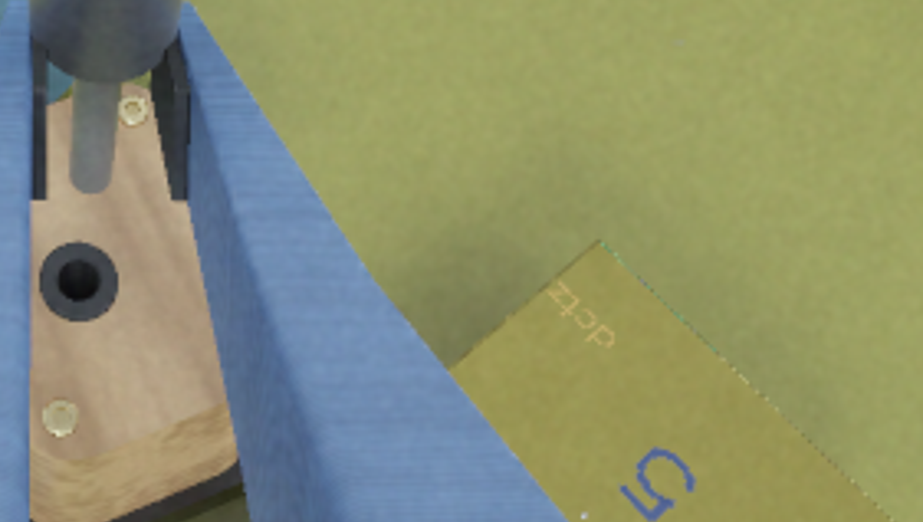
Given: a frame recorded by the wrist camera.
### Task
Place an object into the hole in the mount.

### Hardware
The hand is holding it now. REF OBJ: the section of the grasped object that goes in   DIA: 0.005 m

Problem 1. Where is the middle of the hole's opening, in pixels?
[78, 278]

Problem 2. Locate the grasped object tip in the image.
[90, 175]

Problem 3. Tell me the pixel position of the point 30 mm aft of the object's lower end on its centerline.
[100, 53]

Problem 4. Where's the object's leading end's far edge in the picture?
[91, 158]

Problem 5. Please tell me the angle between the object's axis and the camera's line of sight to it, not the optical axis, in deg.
23 deg

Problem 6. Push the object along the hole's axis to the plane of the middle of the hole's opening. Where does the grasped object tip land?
[84, 265]

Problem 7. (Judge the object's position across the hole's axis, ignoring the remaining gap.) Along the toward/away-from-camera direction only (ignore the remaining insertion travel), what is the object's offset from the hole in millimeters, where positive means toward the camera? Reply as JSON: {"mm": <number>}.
{"mm": -2}

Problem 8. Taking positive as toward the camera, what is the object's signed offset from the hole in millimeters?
-2 mm

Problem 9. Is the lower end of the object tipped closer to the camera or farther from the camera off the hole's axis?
Farther

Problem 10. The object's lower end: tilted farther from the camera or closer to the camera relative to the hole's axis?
Farther

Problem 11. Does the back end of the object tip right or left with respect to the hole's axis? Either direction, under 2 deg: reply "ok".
ok

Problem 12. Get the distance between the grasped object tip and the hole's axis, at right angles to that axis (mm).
2 mm
